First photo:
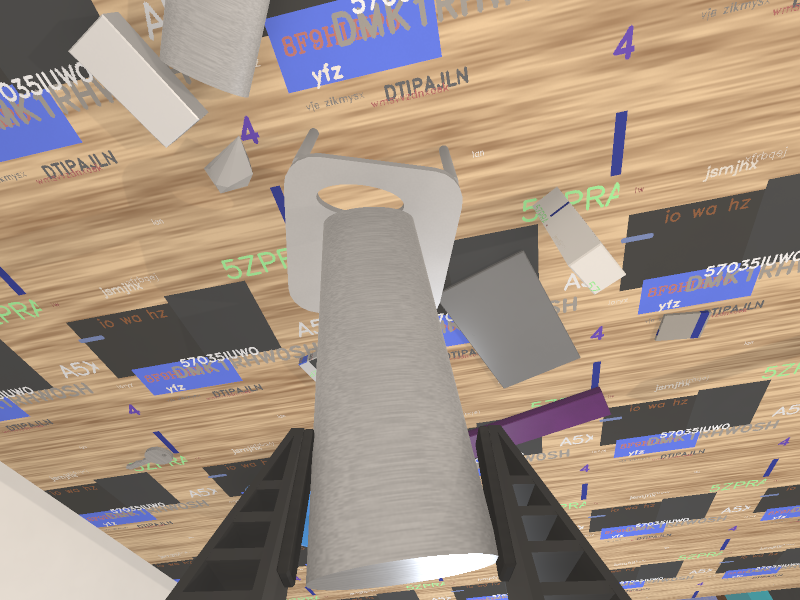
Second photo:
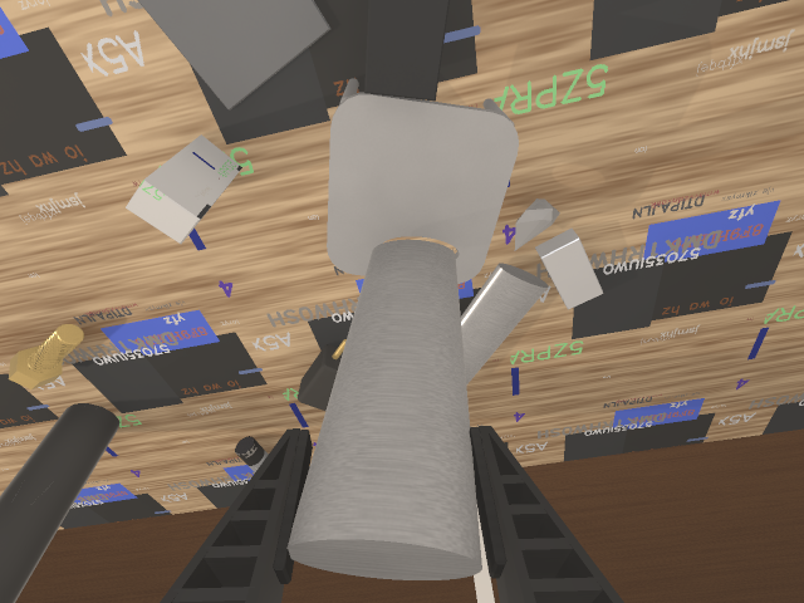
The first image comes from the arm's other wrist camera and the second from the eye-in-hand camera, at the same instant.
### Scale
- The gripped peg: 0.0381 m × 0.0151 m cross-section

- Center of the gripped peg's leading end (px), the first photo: (369, 222)
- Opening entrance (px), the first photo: (360, 201)
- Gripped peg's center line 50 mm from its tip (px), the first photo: (377, 301)
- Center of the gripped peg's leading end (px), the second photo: (413, 254)
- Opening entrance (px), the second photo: (420, 251)
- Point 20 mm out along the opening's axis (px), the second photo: (423, 274)
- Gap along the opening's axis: 0.0109 m
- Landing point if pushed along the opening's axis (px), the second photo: (412, 242)
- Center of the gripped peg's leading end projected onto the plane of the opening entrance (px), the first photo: (370, 211)

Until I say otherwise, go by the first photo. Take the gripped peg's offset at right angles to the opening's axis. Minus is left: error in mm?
4.6 mm

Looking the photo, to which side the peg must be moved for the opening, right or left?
Left

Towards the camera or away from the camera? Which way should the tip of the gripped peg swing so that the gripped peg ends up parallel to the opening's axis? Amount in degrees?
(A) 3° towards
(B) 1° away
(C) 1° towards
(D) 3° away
D

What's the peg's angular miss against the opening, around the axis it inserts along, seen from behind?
7 degrees counterclockwise

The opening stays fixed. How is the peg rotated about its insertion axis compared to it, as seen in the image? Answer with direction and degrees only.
counterclockwise 7 degrees

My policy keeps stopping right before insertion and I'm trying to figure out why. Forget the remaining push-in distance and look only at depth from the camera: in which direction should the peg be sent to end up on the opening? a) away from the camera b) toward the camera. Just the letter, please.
b

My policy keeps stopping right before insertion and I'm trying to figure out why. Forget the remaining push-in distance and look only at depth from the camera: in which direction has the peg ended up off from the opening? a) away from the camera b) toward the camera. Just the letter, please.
a

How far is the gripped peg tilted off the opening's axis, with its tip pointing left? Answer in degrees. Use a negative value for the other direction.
+6

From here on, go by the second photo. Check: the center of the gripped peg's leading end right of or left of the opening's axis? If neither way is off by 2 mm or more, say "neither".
Left

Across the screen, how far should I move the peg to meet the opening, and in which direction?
3.3 mm to the right
